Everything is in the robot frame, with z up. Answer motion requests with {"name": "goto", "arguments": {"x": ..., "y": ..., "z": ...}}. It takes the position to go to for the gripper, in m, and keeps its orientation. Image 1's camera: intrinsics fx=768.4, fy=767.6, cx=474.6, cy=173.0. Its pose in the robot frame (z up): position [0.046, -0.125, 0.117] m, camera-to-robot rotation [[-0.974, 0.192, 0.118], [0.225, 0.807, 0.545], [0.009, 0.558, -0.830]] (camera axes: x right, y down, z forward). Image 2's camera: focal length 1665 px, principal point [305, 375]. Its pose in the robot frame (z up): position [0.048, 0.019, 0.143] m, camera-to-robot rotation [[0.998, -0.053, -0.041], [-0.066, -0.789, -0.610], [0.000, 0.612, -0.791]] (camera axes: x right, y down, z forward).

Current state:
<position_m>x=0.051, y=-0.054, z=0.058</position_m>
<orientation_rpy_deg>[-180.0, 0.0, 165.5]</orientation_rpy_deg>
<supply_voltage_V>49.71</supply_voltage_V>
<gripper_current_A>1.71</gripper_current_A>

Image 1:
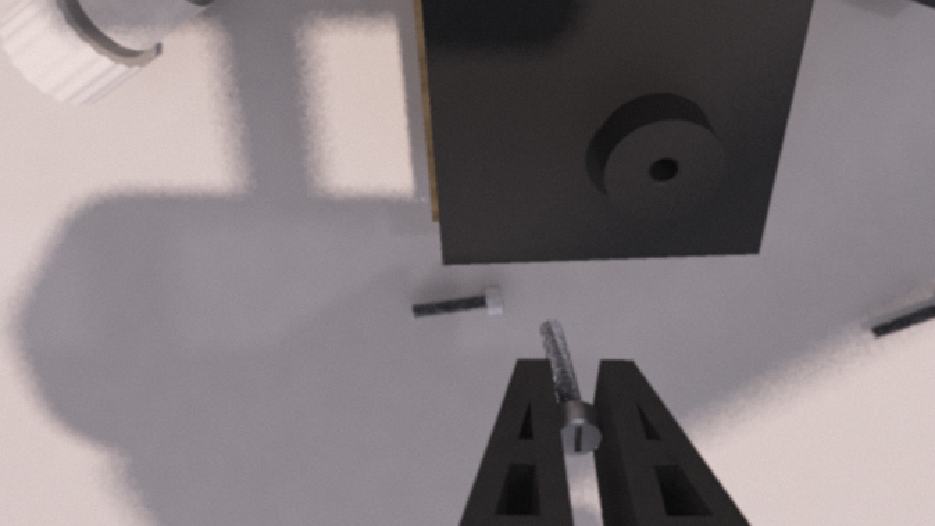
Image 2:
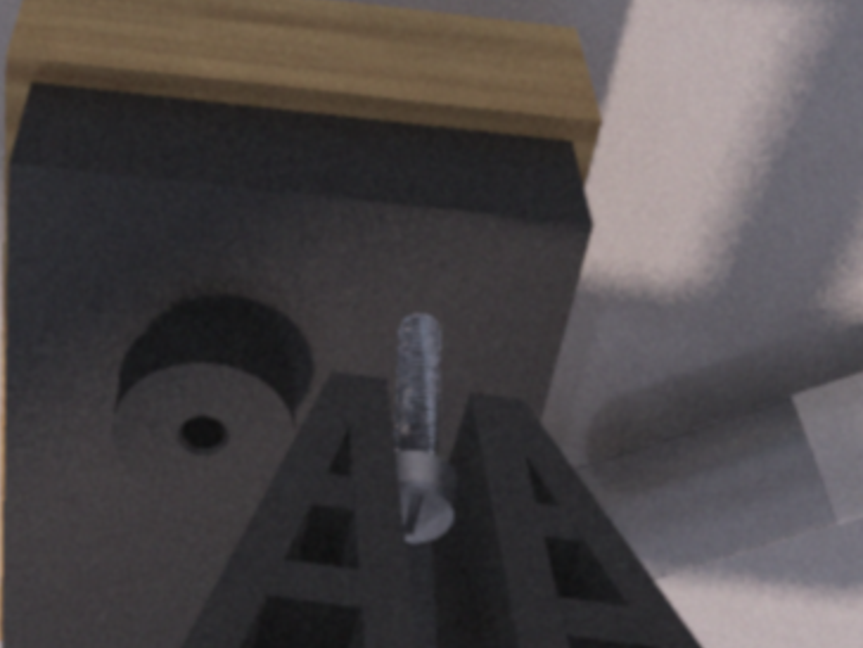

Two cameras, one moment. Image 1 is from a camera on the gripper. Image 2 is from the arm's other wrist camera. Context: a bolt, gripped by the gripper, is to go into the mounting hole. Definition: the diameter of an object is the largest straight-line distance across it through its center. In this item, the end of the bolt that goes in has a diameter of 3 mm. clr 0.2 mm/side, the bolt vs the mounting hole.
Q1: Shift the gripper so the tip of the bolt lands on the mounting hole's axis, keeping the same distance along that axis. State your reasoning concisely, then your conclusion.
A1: Now at x=0.051, y=-0.054, z=0.058
Move by x=-0.018, y=-0.015, z=0.000
x: 0.051 - 0.018 = 0.033
y: -0.054 - 0.015 = -0.069
z: 0.058 + 0.000 = 0.058
Answer: {"name": "goto", "arguments": {"x": 0.033, "y": -0.069, "z": 0.058}}
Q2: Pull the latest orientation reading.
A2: [-180.0, 0.0, 165.5]
